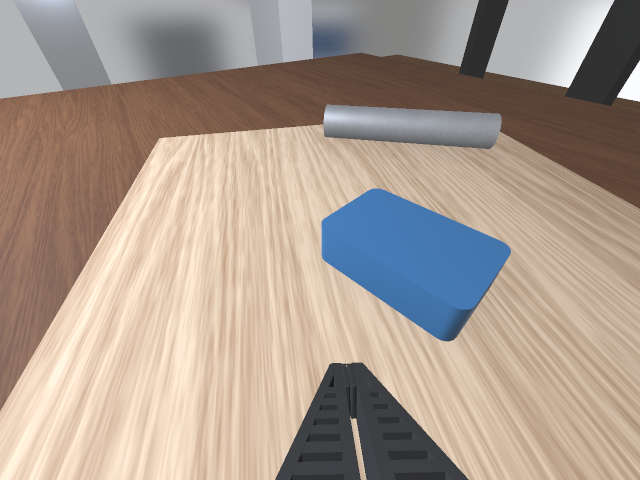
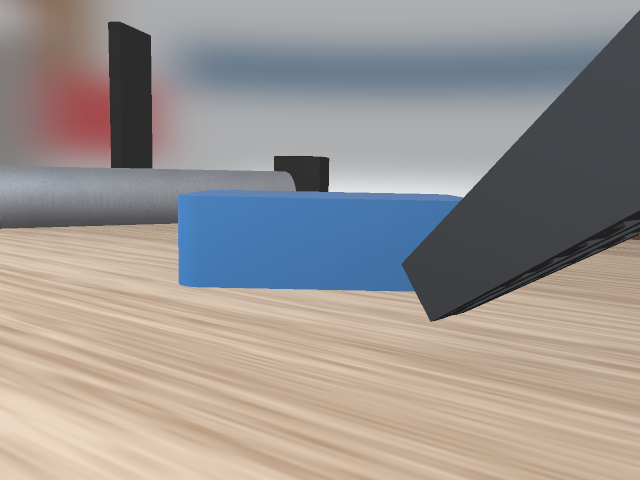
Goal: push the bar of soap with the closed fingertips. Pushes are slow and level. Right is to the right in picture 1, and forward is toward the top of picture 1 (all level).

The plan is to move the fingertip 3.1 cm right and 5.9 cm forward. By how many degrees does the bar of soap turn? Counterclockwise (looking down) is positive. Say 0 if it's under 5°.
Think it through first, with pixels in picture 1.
The push goes from [346, 377] to [394, 269].
In picture 1, it goes mostly up.
The center of mass is at [405, 251]. Projected to the push's height, it's at [404, 255].
The push's line passes through the center of mass.
Pushing up, through the center of mass, slides it with almost no turn.
Answer: 0
